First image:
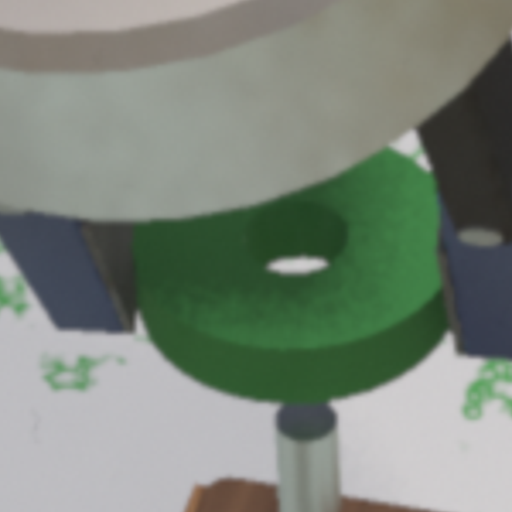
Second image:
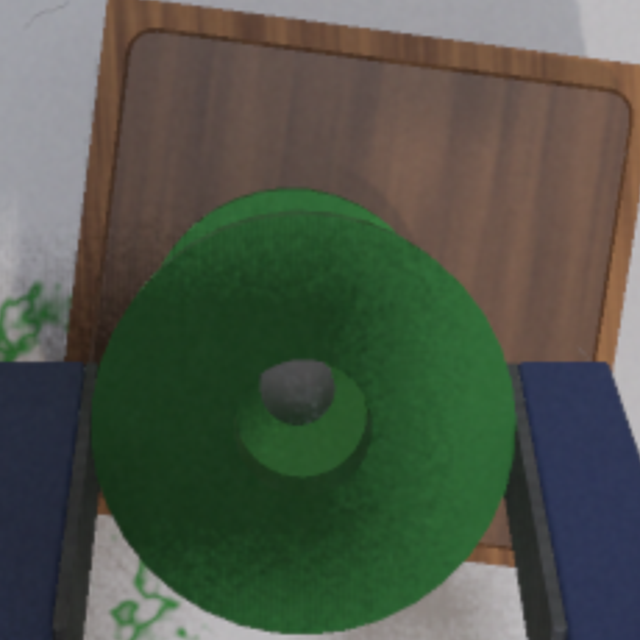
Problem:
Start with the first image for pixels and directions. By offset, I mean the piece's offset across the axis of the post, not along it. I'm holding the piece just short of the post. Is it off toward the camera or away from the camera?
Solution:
It's off away from the camera.

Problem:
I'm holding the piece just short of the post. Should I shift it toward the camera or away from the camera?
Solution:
I should shift it toward the camera.
